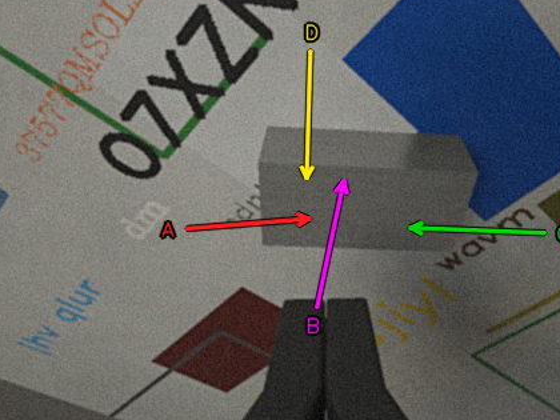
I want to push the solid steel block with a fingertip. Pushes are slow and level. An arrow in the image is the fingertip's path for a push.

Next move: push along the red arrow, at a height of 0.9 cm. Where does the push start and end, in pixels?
From (187, 228) to (308, 218)

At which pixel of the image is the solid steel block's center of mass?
(361, 190)

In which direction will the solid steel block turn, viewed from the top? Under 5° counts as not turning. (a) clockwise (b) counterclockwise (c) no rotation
b
